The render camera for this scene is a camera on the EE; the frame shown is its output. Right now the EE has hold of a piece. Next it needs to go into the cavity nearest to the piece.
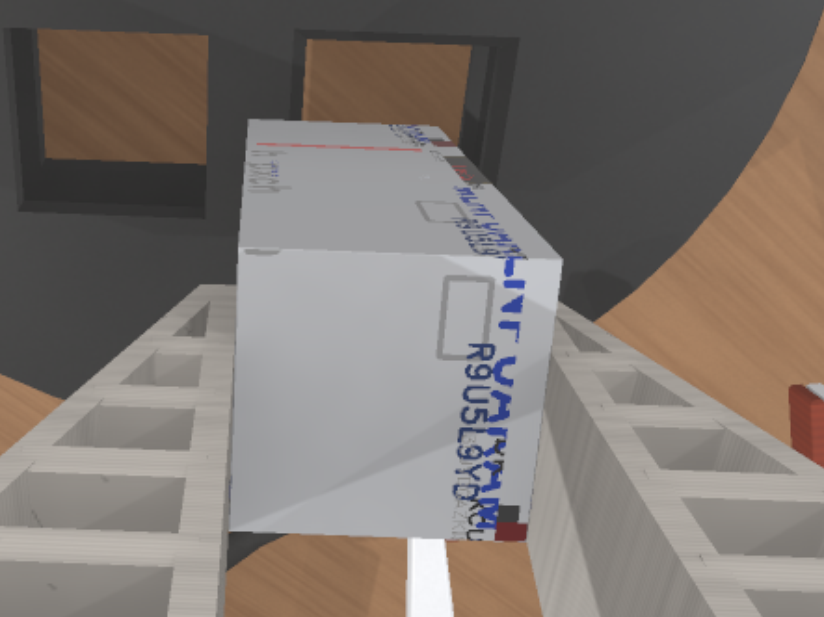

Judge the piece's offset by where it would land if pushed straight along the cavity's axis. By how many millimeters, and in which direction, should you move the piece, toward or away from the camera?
4 mm toward the camera
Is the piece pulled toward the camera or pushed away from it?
pushed
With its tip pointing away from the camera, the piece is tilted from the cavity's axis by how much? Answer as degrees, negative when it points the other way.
10
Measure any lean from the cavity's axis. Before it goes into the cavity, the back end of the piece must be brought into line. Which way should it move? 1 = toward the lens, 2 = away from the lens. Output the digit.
2
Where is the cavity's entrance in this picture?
(395, 138)
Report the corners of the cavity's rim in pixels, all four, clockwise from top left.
(307, 43), (503, 50), (476, 225), (296, 218)
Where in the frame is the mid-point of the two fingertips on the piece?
(371, 344)
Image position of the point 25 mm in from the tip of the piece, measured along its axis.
(352, 270)
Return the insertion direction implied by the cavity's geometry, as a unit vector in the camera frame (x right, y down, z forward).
[0.02, -0.45, 0.89]
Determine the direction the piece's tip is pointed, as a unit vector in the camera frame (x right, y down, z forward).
[0.01, -0.28, 0.96]
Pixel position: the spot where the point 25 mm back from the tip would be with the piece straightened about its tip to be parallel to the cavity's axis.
(349, 306)
